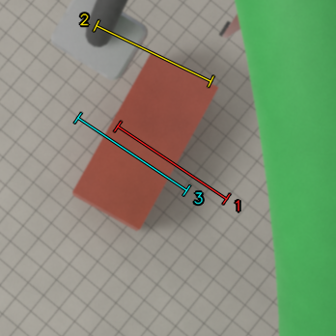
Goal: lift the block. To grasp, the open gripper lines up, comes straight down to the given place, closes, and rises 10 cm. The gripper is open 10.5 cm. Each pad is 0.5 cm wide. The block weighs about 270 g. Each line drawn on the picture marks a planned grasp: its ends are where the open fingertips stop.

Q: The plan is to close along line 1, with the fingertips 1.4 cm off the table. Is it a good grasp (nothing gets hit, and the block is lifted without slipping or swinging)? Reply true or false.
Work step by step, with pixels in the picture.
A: Open fingertips: [117, 126] and [226, 198]
Way in: a finger hits the block at [118, 118].
Answer: false
